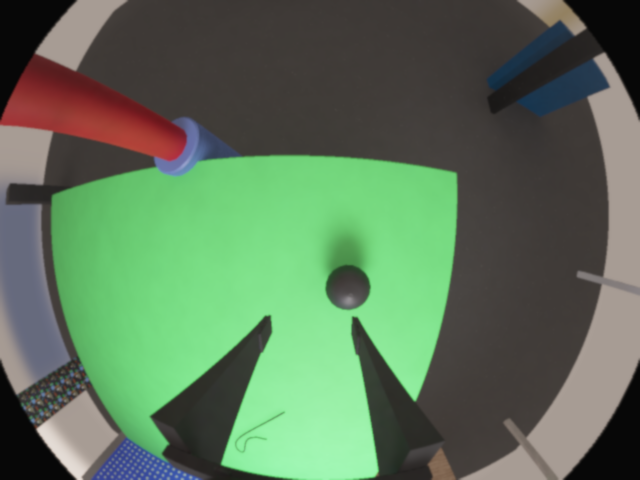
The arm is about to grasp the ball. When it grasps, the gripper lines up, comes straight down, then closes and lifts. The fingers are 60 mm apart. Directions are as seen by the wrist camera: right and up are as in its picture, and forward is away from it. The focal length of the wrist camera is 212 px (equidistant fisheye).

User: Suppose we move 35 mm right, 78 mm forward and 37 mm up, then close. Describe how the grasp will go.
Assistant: It slips out as the fingers close.

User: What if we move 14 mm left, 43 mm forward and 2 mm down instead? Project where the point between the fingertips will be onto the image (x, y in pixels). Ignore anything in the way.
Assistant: (298, 309)

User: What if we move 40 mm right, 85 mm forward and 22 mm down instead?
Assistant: (348, 313)

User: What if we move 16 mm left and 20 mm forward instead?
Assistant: (292, 316)

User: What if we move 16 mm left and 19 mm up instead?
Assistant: (289, 301)
